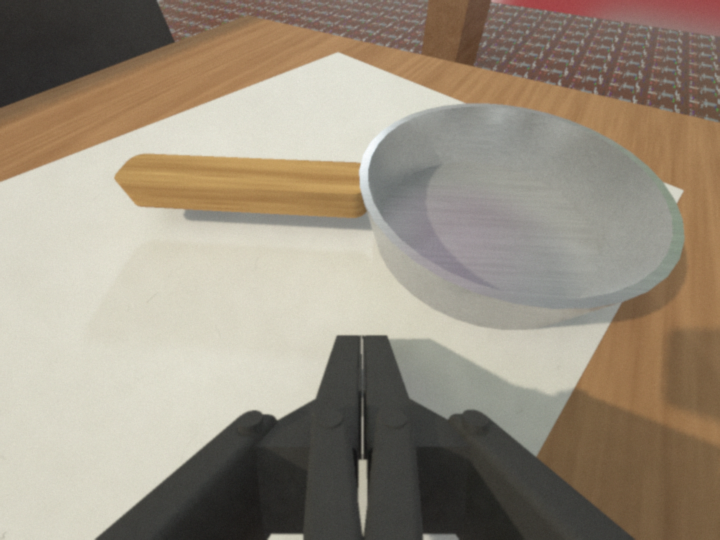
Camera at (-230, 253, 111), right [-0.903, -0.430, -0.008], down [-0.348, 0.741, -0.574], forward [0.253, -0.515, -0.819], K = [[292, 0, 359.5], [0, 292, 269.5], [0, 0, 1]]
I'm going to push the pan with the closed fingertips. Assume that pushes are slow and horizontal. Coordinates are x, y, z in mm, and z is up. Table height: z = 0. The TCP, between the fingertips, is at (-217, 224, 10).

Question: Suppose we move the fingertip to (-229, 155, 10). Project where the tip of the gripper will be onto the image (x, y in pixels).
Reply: (450, 236)

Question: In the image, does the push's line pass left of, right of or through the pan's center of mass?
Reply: Through it

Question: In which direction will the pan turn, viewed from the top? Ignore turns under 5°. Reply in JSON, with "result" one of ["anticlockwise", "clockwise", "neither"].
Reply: {"result": "neither"}
